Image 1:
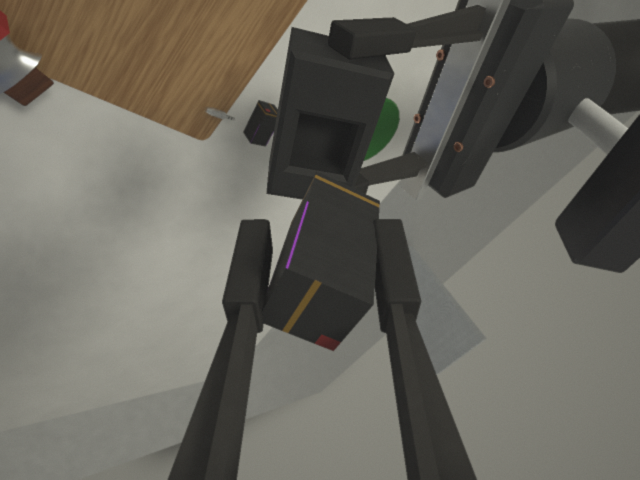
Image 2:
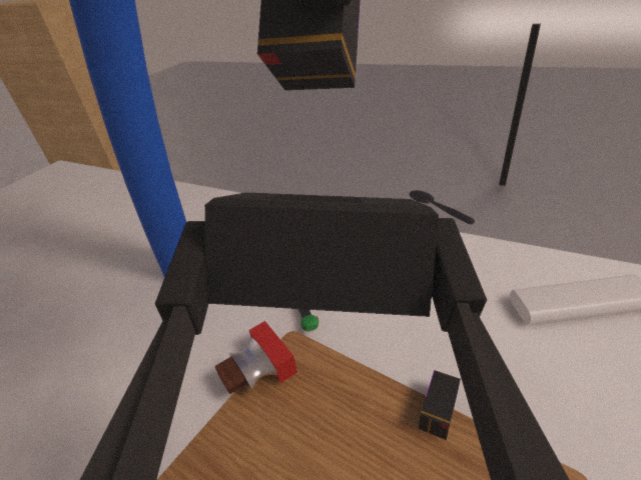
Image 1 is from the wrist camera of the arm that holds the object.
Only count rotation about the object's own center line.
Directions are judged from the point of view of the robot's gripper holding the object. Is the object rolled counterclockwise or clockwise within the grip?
clockwise
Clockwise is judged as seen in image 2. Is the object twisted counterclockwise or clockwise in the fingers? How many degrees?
24 degrees counterclockwise
